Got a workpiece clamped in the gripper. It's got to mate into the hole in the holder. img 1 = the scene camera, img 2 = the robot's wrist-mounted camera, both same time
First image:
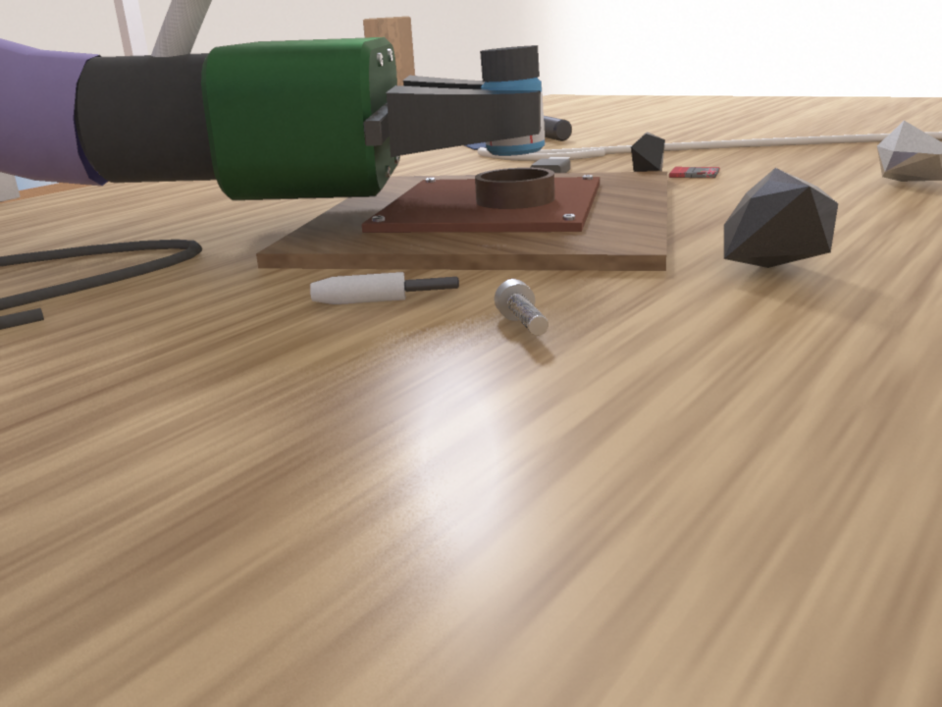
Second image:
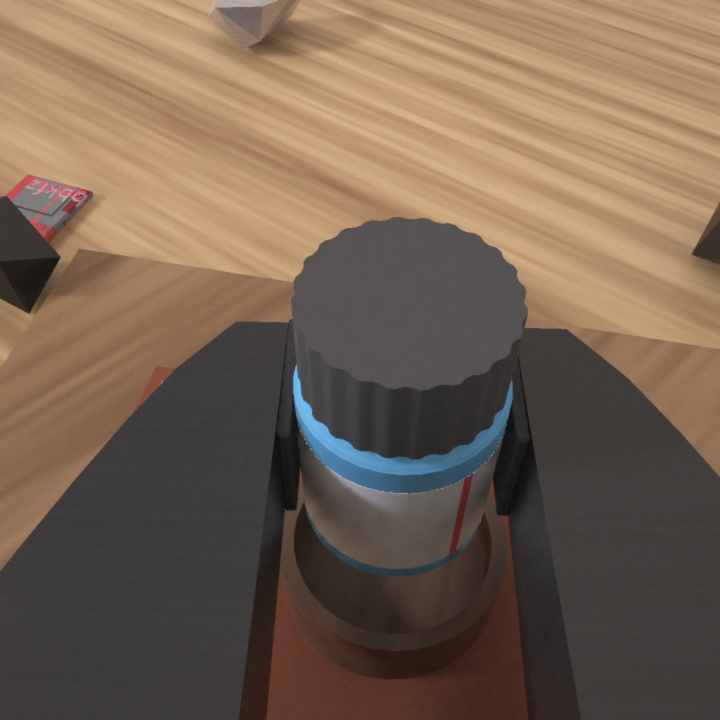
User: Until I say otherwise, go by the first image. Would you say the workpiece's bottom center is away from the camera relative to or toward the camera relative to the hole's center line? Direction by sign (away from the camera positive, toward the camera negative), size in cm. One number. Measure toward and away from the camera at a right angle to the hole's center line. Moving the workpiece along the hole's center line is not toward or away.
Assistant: 0.02
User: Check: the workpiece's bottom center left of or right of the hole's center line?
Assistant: right
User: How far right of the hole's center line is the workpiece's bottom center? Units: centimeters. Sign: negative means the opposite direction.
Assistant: 0.09
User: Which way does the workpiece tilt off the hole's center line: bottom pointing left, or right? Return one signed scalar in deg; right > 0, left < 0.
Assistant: 2
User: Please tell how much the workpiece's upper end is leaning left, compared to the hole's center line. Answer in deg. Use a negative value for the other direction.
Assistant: 2
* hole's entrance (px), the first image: (514,174)
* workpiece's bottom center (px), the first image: (515,151)
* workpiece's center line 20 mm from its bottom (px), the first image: (512,103)
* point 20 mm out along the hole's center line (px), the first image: (512,126)
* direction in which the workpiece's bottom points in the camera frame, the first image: [0.09, 0.92, 0.37]
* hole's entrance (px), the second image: (392,537)
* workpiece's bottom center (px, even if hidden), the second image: (393,498)
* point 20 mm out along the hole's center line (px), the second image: (398,463)
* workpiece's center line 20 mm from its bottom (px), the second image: (399,417)
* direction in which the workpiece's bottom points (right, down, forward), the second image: [-0.01, 0.63, 0.78]
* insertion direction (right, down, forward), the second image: [-0.01, 0.65, 0.76]
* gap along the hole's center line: 0.96 cm
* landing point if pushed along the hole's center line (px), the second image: (391,531)
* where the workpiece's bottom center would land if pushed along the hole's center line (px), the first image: (516,174)
